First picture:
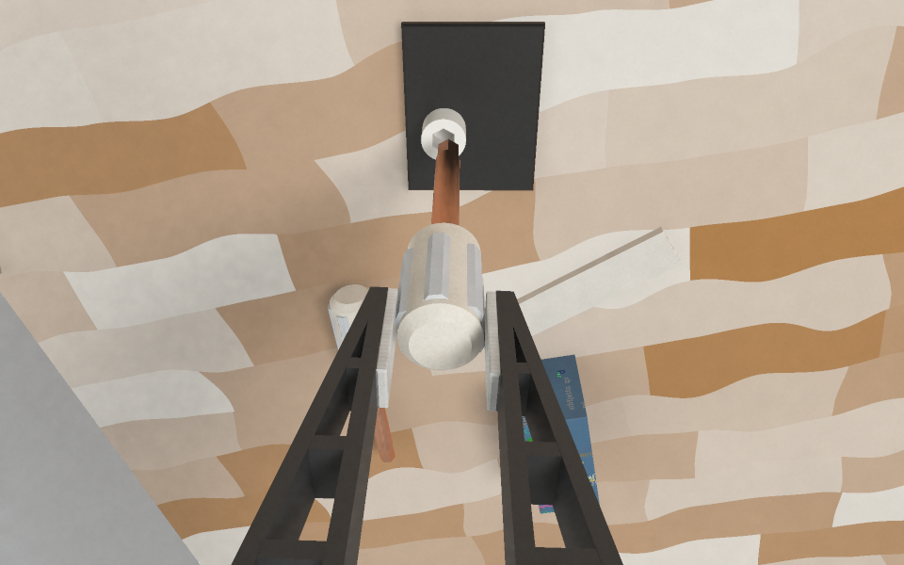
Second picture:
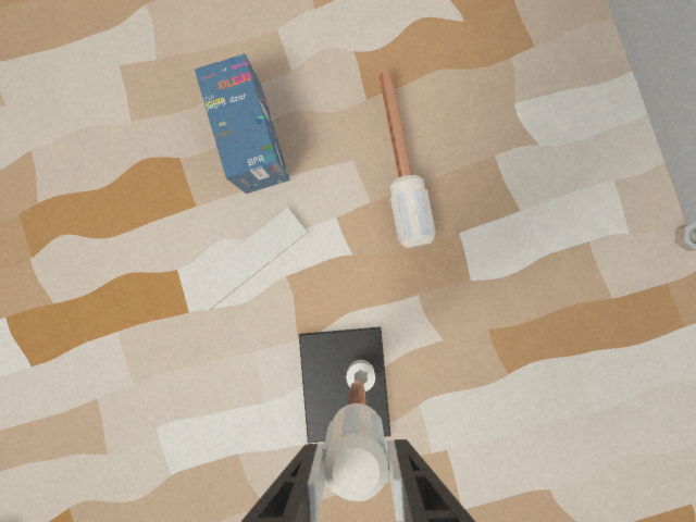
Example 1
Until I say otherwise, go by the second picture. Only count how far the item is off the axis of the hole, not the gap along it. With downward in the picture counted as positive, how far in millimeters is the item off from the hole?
+2.5 mm

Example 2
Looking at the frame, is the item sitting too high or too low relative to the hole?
Too low

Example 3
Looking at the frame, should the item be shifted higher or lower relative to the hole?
Higher

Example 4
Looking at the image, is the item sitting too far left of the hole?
Yes

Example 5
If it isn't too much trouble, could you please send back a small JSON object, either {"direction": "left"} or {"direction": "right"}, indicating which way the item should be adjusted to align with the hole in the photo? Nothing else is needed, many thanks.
{"direction": "right"}
